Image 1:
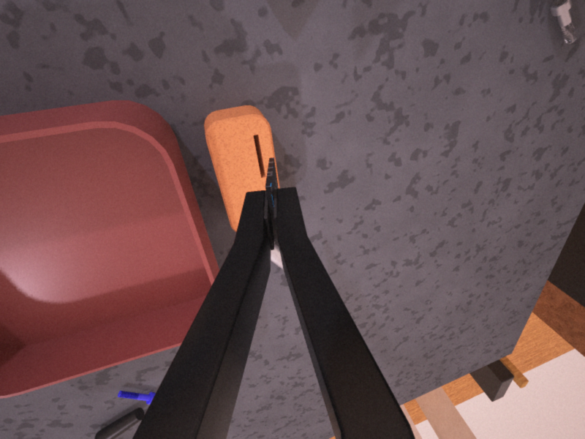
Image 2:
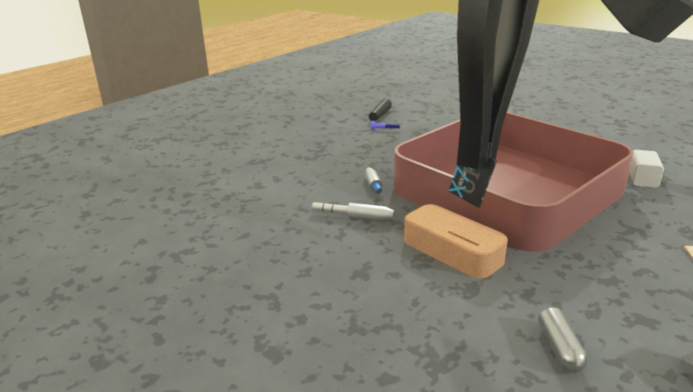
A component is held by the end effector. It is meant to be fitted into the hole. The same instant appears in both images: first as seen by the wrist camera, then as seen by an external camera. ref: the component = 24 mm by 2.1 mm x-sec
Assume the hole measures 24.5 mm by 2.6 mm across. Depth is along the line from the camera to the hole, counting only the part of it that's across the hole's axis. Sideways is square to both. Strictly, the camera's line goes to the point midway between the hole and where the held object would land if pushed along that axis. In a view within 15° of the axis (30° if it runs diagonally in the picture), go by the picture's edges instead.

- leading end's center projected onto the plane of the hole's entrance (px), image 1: (262, 158)
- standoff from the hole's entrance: 29.4 mm
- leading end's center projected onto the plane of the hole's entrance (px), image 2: (460, 238)
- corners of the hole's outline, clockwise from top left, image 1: (253, 135), (258, 134), (265, 176), (261, 178)
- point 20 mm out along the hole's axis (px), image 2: (465, 211)
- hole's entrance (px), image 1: (259, 157)
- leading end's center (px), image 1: (275, 182)
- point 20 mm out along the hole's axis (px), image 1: (267, 172)
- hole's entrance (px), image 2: (462, 238)
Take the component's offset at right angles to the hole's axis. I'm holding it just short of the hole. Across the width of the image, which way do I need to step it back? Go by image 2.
To the right.
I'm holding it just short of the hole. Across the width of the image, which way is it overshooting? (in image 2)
To the left.
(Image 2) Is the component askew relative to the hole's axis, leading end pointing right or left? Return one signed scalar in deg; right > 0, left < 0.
-13
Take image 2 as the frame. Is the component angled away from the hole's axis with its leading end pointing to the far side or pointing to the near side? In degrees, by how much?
near side, 8°
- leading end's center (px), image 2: (463, 199)
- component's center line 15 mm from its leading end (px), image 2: (471, 178)
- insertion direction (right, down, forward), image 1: [-0.30, -0.54, 0.79]
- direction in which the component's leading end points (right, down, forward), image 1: [-0.04, -0.49, 0.87]
